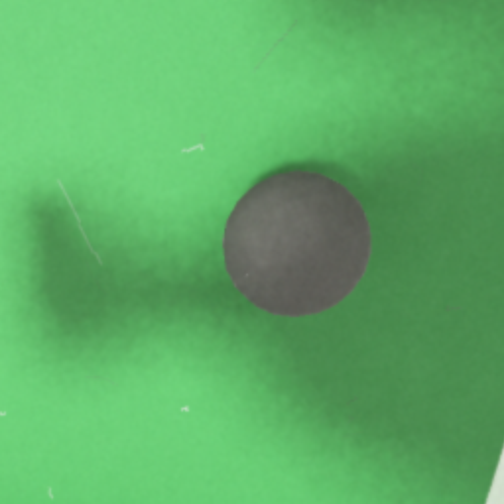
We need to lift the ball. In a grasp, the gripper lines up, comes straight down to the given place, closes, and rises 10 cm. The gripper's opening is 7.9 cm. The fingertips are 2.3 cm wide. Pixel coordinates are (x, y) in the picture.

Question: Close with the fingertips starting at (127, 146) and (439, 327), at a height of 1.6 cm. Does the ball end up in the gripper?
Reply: Yes
